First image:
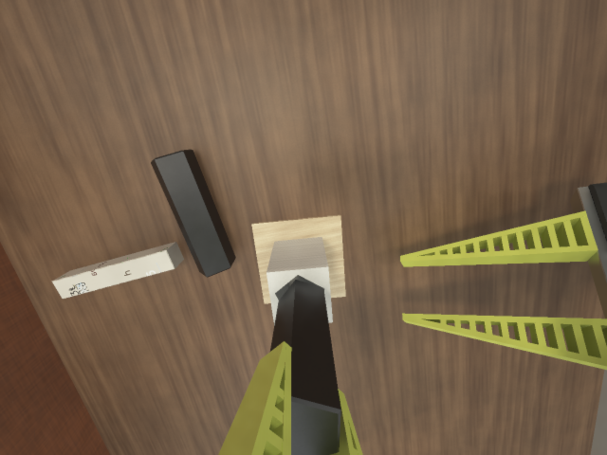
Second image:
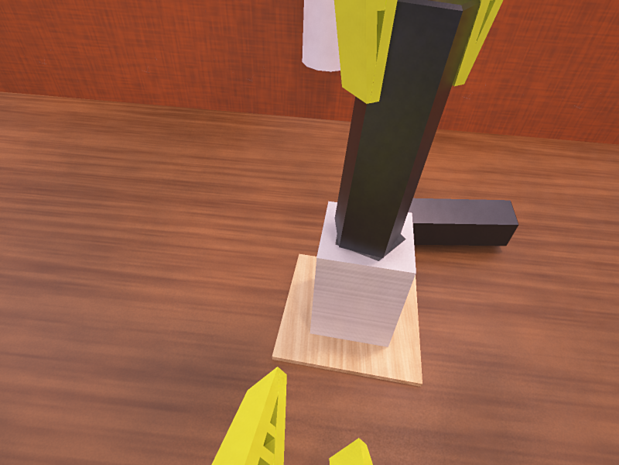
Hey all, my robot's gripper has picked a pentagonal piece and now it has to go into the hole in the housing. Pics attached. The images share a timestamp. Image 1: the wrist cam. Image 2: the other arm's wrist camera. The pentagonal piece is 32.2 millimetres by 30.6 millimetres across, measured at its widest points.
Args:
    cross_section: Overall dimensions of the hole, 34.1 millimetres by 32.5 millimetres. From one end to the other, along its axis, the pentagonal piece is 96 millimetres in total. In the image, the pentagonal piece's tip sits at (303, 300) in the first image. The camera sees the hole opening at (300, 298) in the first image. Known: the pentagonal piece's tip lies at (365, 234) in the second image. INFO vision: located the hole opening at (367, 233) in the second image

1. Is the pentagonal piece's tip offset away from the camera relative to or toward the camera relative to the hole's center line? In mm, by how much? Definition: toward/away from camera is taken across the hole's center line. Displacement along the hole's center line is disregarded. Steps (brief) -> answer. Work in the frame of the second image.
The second image: tip at (365, 234), hole at (367, 233)
The first image: tip at (303, 300), hole at (300, 298)
Let g be the gap along the axis, d the offset away from the second image's camera, and s the offset to the right in the second image
s ≈ -1.2 mm
In the second image it looks -0.7 mm out along the axis: 0.75 g + 0.66 d = -0.7
In the first image it looks 1.8 mm across the axis (right is positive): -1.0 d - 0.01 s = 1.8
Solving: g = 0.6 mm, d = -1.8 mm
Answer: 1.8 mm toward

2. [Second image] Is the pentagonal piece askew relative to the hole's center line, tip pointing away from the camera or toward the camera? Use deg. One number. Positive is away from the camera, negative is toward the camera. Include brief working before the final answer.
Tip at (365, 234)
50 mm back along its center line: (389, 137)
If it were straight, that would be at (385, 137)
The difference has a component of 0.6 px away from the camera
At about 1.24 px/mm, that's 0.6 / 1.24 = 0.5 mm
Its tail end leans asin(0.5 / 50) = 1° that way, so its tip points toward the camera
Answer: -1

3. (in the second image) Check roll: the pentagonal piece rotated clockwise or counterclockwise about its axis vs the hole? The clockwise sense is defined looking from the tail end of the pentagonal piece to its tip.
counterclockwise

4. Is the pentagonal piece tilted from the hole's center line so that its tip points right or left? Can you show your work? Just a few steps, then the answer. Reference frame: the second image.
Tip at (365, 234)
50 mm back along its center line: (389, 137)
If it were straight, that would be at (385, 137)
The difference has a component of 4.6 px right
At about 2.69 px/mm, that's 4.6 / 2.69 = 1.7 mm
Its tail end leans asin(1.7 / 50) = 2° that way, so its tip points left
Answer: left
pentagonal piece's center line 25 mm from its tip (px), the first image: (303, 321)
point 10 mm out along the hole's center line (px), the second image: (371, 217)
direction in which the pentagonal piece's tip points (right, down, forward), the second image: [-0.08, 0.73, 0.68]
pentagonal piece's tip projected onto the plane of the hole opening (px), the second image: (364, 235)
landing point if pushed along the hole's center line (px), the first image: (303, 299)
